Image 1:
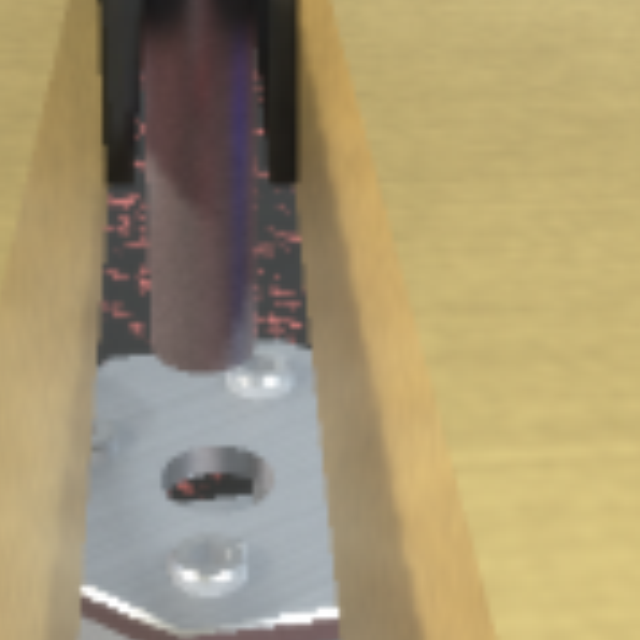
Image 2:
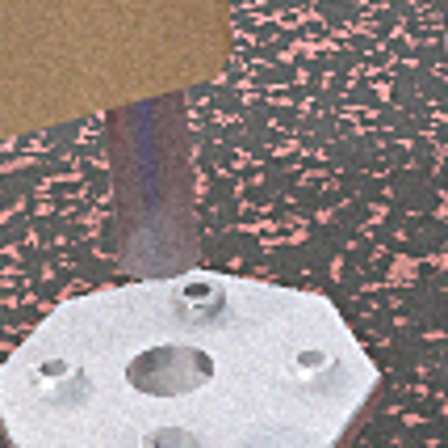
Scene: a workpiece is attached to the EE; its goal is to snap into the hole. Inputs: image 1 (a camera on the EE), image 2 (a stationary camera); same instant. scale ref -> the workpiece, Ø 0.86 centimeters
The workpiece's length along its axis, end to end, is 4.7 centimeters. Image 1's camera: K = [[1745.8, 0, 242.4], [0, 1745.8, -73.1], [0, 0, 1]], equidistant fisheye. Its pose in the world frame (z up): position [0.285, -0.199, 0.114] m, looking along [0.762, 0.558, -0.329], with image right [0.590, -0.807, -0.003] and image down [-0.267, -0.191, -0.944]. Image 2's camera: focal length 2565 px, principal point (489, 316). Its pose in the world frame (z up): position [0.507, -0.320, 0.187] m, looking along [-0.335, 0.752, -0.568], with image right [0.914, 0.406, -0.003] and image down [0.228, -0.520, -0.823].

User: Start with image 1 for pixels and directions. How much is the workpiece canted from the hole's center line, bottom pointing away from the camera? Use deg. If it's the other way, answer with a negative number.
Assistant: 0
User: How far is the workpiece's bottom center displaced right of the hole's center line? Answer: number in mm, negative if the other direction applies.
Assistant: -1.0
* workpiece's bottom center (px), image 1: (204, 344)
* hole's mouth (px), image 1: (217, 478)
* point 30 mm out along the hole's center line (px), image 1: (213, 170)
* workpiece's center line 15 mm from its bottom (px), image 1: (201, 183)
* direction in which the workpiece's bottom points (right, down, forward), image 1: [0.00, 0.94, 0.33]
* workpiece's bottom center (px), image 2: (158, 258)
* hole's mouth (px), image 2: (170, 370)
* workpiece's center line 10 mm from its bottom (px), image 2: (151, 178)
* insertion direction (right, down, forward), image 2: [0.00, 0.82, 0.57]
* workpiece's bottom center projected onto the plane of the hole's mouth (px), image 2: (168, 365)
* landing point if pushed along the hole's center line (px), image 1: (206, 479)
